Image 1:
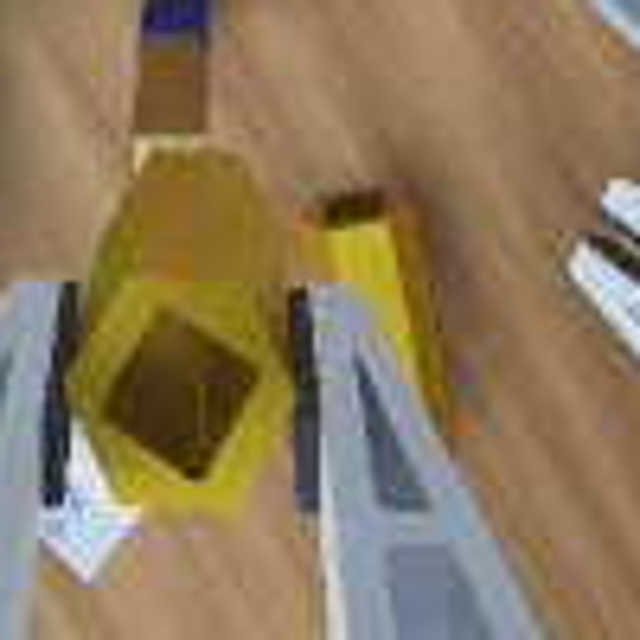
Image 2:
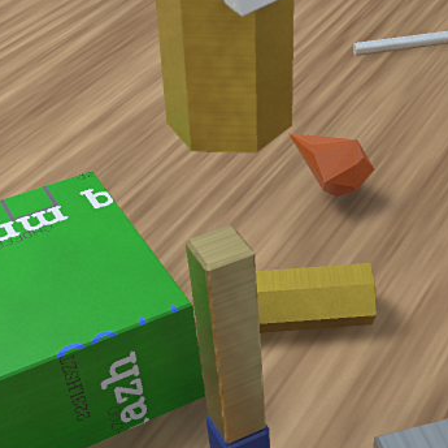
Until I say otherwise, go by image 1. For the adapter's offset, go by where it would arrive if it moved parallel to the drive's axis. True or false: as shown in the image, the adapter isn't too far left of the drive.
True
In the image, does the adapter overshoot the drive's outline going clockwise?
Yes.
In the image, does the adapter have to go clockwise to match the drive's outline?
No.
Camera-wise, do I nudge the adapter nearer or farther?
farther
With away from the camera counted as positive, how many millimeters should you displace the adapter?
2.3 mm
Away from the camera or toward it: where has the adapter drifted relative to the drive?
Toward it
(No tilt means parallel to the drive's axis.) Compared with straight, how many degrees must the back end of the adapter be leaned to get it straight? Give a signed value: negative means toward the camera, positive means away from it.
+2.9°
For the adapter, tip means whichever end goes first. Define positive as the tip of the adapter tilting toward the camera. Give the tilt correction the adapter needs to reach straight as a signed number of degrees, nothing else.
2.9
